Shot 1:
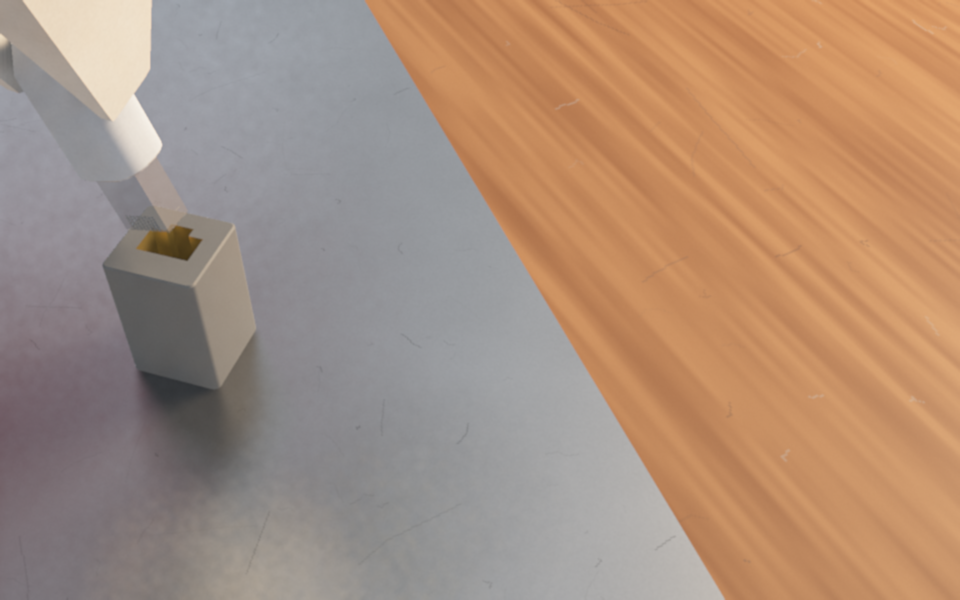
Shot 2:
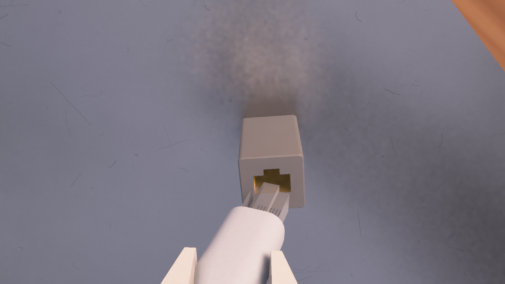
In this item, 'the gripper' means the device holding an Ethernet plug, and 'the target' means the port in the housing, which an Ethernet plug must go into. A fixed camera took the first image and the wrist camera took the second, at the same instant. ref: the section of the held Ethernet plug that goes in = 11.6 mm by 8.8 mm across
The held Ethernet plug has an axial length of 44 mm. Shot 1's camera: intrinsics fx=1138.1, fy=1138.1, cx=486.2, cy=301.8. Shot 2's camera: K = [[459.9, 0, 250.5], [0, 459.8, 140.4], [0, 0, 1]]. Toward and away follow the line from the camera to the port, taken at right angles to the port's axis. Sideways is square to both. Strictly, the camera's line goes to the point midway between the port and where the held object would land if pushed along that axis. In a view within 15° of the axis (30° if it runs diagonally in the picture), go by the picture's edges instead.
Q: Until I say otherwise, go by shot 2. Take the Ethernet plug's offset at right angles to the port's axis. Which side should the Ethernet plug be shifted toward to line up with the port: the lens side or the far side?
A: the lens side
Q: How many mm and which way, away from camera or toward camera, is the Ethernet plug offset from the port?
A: 0.9 mm away from the camera.
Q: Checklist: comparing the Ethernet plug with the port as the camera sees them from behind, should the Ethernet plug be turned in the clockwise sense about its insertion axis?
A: No
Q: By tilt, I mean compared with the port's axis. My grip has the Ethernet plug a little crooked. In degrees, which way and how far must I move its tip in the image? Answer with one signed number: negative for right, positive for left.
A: 18°
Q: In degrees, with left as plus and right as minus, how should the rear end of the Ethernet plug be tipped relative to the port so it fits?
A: -18°
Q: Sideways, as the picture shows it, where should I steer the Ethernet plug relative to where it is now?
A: Further right
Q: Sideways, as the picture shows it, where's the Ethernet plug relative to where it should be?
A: Too far left
